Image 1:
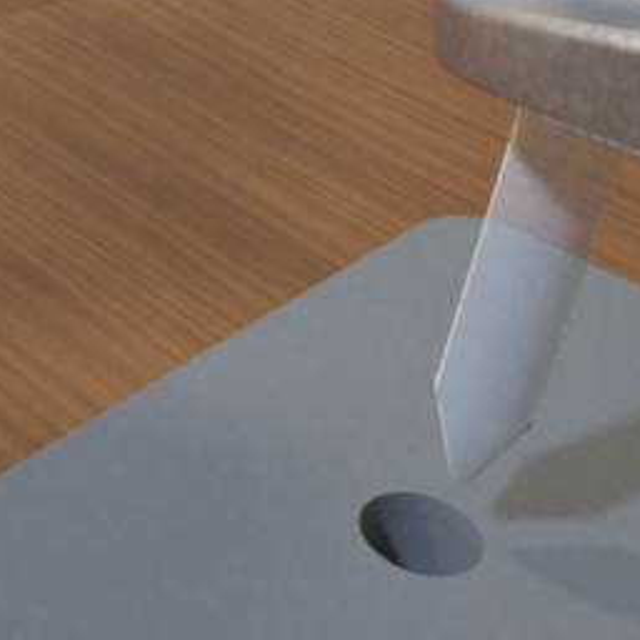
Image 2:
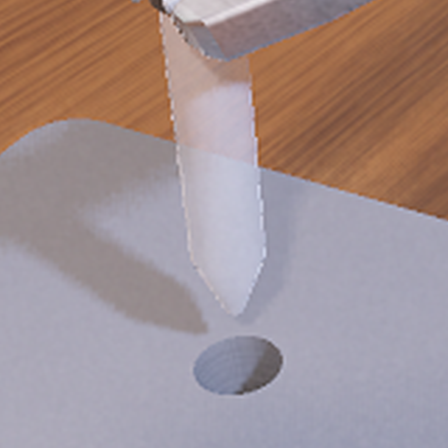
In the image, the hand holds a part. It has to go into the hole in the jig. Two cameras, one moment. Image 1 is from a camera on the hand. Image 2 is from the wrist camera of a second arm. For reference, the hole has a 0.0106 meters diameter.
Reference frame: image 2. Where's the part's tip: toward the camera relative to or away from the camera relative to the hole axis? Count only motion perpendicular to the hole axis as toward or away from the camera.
away

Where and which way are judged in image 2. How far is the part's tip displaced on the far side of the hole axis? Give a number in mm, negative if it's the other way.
1.9

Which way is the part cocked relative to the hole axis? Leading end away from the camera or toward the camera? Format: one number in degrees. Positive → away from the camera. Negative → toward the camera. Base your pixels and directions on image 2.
-2.3

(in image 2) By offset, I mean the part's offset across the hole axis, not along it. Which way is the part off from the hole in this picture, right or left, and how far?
Right, 1.0 mm
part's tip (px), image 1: [461, 472]
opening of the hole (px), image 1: [421, 533]
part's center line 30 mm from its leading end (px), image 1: [562, 160]
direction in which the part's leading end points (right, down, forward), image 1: [-0.20, 0.91, 0.38]
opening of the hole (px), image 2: [238, 365]
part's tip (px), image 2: [234, 309]
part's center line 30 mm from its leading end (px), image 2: [208, 73]
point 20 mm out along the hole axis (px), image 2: [207, 228]
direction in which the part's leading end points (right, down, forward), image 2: [-0.03, 0.74, 0.67]
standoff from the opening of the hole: 6.8 mm
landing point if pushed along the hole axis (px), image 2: [243, 353]
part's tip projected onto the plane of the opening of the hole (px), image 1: [445, 542]

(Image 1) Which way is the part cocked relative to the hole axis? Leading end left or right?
left

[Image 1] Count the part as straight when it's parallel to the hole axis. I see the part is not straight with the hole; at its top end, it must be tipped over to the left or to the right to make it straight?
It must be tipped to the left.
